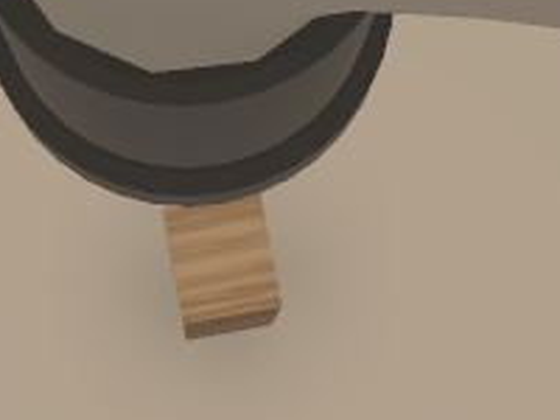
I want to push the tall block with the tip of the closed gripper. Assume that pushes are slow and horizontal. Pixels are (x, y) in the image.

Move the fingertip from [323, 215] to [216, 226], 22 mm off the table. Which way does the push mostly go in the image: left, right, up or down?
left

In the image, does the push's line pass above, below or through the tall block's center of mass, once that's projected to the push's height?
Above it

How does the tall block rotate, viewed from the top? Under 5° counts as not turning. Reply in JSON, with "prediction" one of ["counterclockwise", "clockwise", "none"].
{"prediction": "counterclockwise"}
